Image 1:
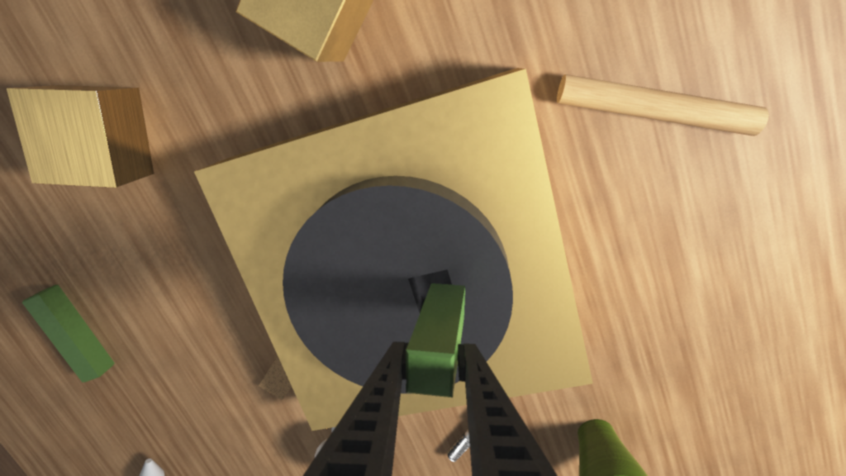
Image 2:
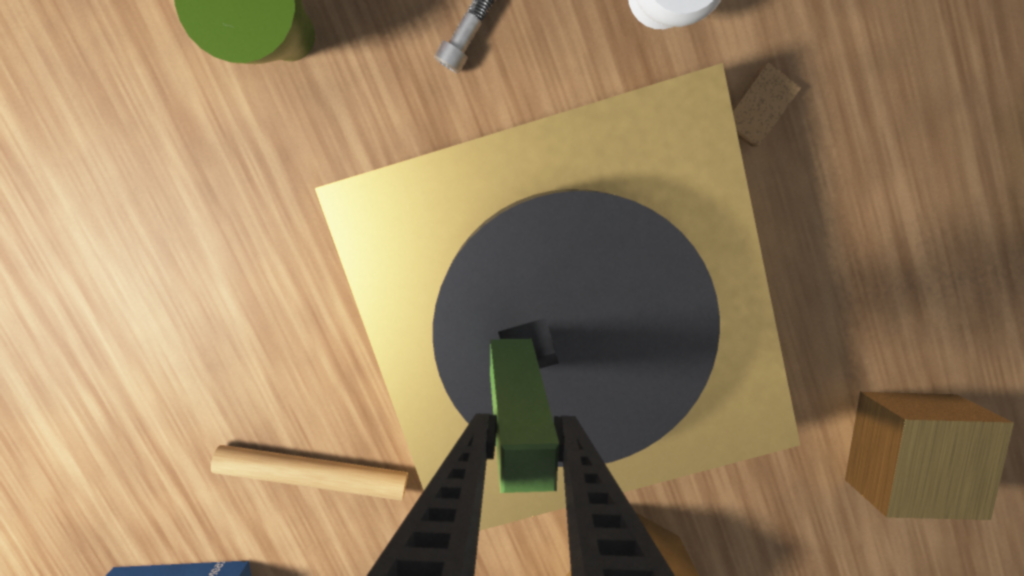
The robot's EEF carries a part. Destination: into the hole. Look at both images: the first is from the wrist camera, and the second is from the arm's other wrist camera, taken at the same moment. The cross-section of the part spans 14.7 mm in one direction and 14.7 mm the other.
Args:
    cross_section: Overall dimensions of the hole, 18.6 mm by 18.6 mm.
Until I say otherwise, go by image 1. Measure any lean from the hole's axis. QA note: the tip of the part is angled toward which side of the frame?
Right
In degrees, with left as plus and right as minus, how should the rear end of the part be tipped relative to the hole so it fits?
-3.5°
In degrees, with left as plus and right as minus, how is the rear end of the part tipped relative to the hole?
+3.5°
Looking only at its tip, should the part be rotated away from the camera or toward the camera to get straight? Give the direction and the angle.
Toward the camera, 7.0°
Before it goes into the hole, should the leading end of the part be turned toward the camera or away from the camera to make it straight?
toward
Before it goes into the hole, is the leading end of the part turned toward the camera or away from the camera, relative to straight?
away
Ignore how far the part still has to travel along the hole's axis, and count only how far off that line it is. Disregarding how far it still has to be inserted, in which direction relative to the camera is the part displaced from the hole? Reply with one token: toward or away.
toward
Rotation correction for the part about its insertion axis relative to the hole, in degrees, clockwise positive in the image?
-16.7
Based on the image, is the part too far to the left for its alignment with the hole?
No
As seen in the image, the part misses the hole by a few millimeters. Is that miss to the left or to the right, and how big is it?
To the right, 6.9 mm
